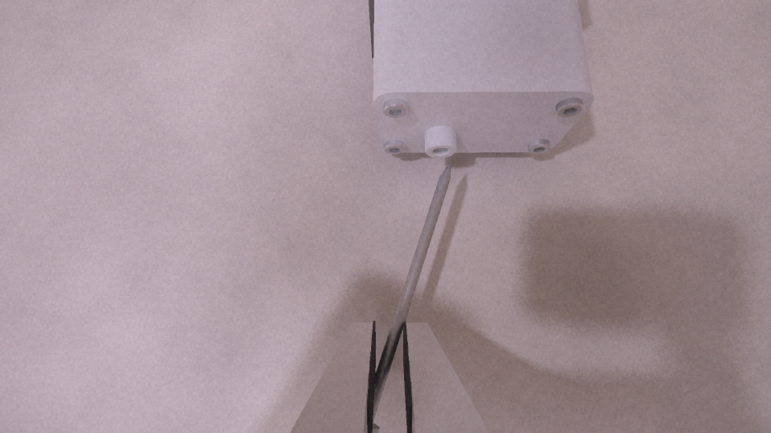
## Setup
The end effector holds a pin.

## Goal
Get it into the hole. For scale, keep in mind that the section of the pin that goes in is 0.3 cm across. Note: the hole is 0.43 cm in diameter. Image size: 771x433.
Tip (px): (449, 163)
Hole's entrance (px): (440, 151)
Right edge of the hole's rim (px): (448, 151)
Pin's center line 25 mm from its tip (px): (422, 246)
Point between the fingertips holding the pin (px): (389, 341)
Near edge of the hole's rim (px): (440, 148)
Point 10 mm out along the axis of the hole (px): (442, 185)
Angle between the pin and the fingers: 60°
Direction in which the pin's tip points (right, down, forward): [0.32, -0.91, 0.26]
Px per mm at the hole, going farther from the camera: 1.6
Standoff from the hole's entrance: 2.5 mm
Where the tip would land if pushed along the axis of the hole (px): (449, 155)
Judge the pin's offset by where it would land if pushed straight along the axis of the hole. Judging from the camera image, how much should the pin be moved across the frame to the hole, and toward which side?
2.3 mm toward the left
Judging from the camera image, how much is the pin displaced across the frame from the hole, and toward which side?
2.3 mm toward the right
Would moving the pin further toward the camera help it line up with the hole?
Yes
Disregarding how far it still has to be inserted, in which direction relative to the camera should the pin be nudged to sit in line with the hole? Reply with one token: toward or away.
toward
